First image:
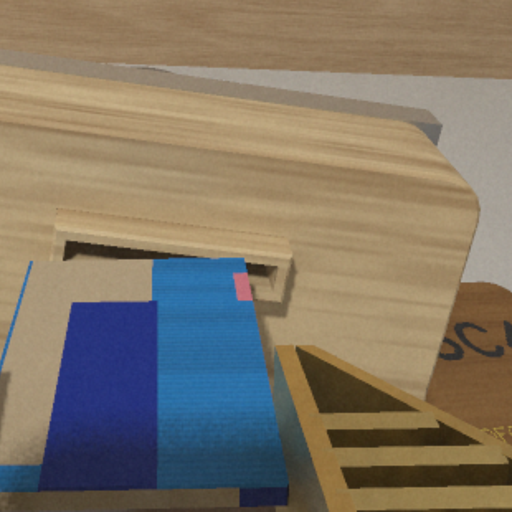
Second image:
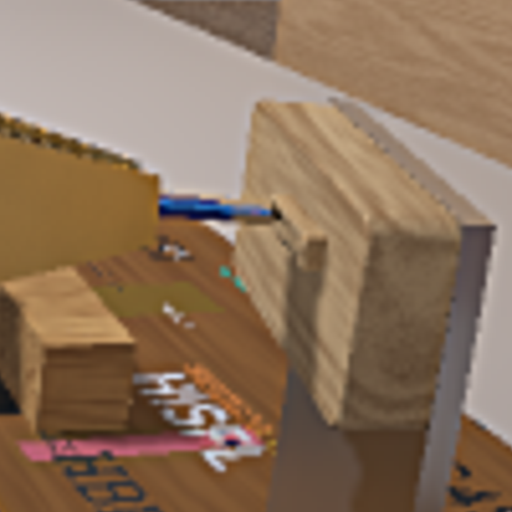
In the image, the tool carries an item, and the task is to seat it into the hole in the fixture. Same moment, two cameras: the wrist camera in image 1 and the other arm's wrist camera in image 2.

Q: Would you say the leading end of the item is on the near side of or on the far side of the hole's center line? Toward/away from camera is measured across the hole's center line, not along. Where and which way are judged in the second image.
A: far side
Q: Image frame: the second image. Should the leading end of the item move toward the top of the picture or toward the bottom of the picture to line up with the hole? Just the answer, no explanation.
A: down
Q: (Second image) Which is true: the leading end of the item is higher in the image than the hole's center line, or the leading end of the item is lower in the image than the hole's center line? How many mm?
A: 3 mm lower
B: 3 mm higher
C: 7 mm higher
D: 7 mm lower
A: B
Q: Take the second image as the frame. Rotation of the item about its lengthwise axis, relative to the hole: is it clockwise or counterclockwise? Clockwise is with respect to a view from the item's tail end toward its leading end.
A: counterclockwise
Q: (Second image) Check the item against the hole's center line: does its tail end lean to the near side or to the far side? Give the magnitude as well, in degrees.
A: far side, 1°
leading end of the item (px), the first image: x=137, y=266
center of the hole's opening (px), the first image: x=170, y=266
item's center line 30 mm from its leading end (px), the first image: x=127, y=478
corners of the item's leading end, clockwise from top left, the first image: x=30, y=260, x=244, y=256, x=243, y=273, x=31, y=276
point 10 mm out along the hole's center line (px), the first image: x=174, y=319
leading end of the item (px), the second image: x=261, y=212
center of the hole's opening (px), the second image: x=285, y=230
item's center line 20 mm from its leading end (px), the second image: x=164, y=204
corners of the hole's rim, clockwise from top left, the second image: x=272, y=202, x=302, y=242, x=300, y=260, x=270, y=219
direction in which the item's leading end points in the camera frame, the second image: [0.99, 0.11, 0.07]
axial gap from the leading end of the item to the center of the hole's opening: 4 mm
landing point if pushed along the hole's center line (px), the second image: x=282, y=213
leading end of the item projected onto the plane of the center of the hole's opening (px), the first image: x=137, y=246
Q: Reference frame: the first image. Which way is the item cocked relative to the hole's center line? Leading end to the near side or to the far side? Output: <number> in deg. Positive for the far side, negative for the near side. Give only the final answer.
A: 2
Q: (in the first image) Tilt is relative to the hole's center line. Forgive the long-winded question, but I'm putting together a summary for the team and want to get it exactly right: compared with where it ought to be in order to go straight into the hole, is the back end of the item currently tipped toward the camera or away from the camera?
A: Toward
